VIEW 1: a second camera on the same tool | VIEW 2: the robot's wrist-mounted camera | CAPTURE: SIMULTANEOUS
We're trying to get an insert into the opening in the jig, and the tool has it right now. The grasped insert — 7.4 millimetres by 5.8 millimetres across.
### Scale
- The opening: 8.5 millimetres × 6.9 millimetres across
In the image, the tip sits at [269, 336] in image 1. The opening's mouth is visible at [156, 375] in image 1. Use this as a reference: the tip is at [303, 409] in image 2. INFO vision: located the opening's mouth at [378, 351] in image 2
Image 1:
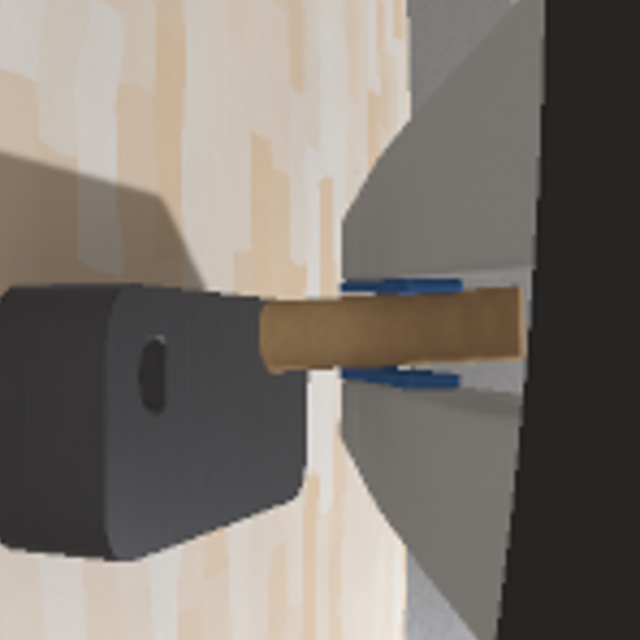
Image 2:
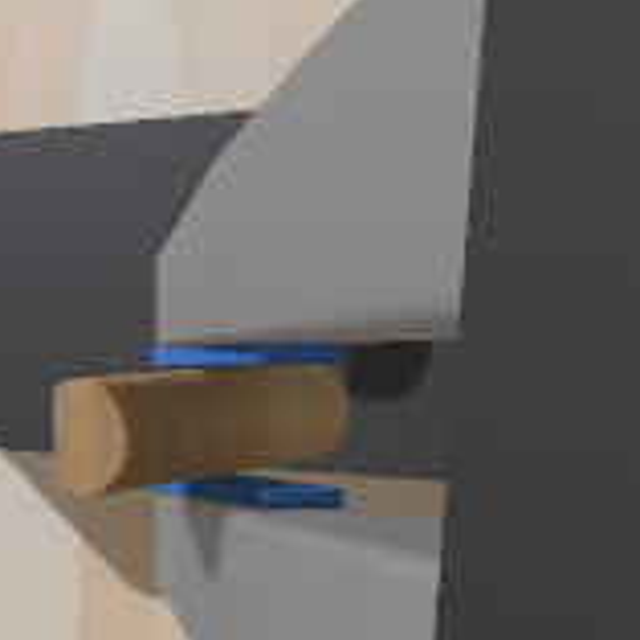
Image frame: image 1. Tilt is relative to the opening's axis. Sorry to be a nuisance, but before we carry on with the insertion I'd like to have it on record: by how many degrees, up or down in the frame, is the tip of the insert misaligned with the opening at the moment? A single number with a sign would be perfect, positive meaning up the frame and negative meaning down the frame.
-3.3°
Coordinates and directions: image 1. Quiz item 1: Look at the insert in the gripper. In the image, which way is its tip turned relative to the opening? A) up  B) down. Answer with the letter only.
B
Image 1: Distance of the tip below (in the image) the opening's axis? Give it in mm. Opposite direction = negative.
-4.4
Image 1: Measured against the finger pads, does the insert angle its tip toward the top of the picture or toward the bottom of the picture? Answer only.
Down
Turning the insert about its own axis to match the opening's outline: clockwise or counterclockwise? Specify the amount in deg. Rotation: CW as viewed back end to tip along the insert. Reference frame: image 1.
Clockwise, 1.8°
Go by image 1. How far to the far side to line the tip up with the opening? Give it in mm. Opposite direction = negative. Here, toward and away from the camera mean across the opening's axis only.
+1.2
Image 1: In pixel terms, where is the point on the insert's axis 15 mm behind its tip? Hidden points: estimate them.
[407, 329]
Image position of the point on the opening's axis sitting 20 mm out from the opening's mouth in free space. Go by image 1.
[328, 379]
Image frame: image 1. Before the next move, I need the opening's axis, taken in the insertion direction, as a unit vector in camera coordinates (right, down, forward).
[-0.91, 0.00, 0.42]
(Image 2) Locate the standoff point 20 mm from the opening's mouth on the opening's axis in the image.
[247, 347]
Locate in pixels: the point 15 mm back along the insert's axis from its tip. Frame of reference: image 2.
[188, 424]
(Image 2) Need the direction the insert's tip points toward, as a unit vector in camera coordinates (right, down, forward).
[0.70, -0.06, 0.71]
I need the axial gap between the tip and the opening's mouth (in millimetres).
13.8 mm
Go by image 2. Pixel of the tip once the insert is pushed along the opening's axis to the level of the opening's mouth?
[390, 407]
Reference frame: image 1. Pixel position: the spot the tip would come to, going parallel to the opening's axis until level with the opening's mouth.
[152, 335]
